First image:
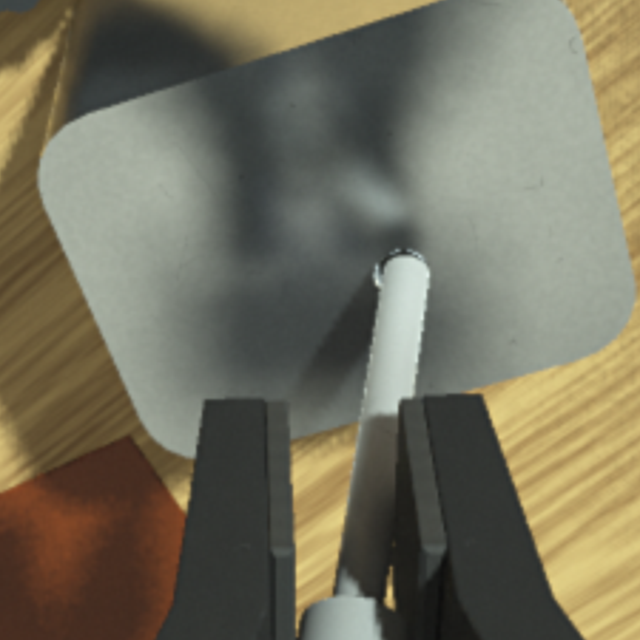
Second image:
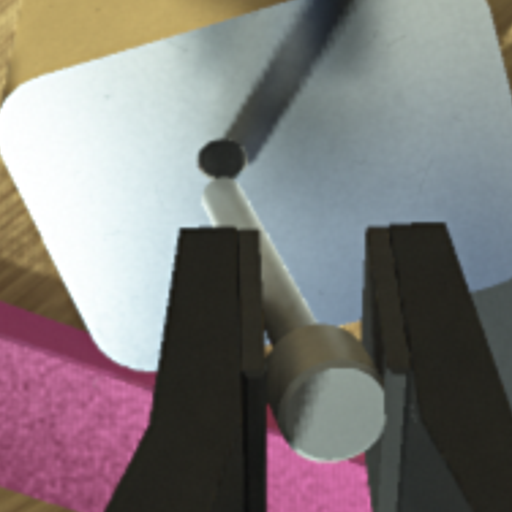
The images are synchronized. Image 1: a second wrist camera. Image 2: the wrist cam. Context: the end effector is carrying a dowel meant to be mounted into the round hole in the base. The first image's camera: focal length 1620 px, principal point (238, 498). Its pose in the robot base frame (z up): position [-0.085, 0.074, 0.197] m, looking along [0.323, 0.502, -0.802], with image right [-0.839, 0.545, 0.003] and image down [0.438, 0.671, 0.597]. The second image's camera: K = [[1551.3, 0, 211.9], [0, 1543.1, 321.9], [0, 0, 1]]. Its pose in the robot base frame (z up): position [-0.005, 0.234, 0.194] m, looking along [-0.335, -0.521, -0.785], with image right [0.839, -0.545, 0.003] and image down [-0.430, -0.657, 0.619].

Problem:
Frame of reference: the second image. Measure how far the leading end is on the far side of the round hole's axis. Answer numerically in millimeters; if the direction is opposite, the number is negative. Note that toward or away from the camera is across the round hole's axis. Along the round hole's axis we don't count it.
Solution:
2
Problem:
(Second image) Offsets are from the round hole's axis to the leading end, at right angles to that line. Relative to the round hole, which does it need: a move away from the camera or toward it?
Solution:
toward
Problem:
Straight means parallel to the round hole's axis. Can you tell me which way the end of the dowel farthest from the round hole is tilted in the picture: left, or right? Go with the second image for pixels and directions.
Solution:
Right
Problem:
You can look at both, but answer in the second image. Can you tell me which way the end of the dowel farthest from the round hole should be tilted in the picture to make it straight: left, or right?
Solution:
Left
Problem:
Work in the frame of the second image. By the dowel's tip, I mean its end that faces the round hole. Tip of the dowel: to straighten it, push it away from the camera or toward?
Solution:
Toward
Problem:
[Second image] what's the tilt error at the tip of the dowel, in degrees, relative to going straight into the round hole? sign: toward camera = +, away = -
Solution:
-14°
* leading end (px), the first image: (406, 272)
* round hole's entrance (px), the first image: (401, 274)
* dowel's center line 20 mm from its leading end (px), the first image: (385, 413)
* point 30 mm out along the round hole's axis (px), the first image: (429, 433)
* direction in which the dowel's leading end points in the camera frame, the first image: [0.16, -0.76, 0.63]
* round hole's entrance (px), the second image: (222, 160)
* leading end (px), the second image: (222, 197)
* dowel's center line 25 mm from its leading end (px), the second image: (267, 282)
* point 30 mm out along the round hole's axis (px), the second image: (224, 323)
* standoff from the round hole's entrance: 4 mm
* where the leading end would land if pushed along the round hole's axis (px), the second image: (222, 178)
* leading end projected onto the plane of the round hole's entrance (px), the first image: (403, 254)
